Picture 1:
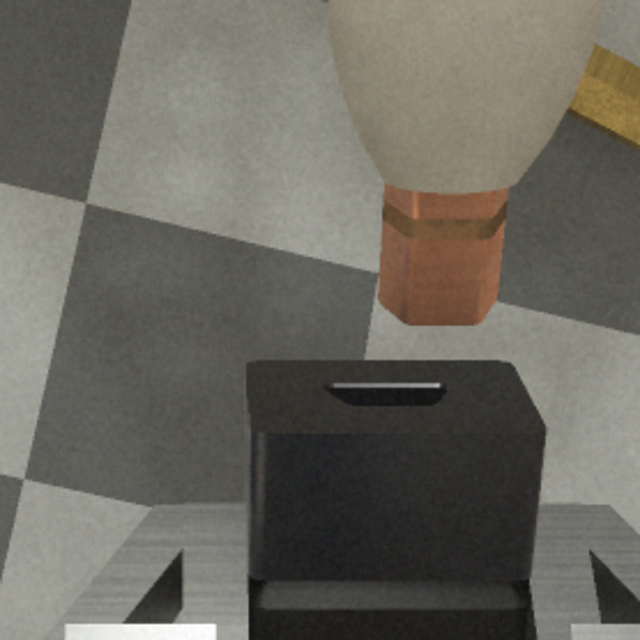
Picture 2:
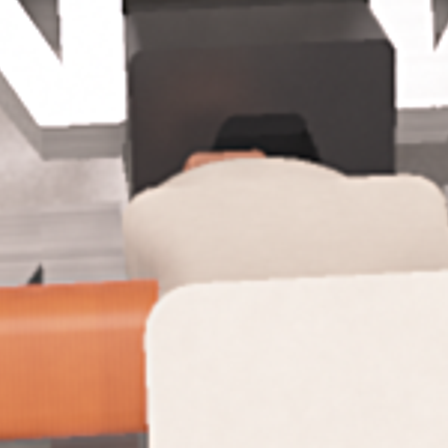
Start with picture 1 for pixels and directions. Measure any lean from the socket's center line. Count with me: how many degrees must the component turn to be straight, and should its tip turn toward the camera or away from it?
9 degrees, toward the camera.

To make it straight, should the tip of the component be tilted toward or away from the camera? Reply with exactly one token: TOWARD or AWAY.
TOWARD

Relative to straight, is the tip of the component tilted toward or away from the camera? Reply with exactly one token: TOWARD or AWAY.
AWAY

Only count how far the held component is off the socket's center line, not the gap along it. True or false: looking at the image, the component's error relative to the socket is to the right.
True

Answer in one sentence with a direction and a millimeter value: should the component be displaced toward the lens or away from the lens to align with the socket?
It should be displaced 1 mm toward the lens.

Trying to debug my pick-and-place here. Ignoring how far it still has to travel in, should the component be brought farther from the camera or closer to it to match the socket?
Closer
